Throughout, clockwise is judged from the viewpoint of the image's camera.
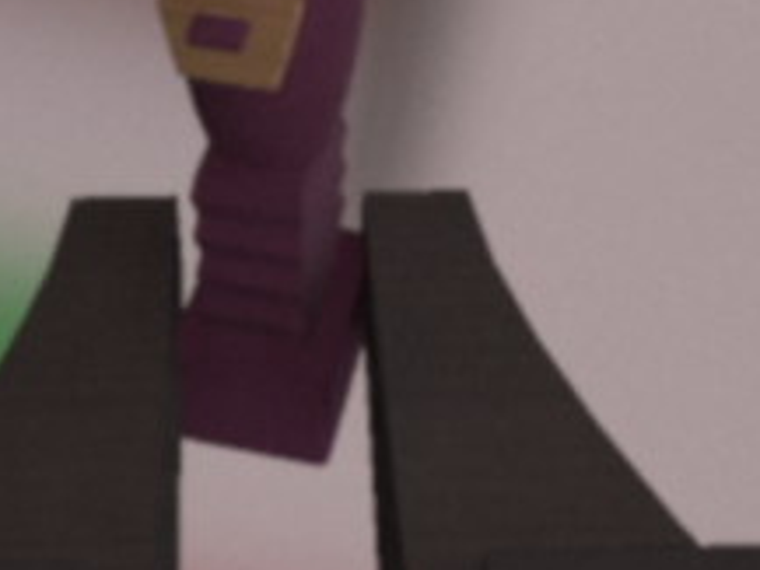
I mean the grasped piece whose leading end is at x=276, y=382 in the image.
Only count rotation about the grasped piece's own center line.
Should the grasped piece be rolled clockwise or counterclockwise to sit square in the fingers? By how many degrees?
16° counterclockwise
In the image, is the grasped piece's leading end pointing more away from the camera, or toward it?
away
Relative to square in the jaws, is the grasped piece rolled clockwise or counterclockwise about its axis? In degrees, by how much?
16° clockwise
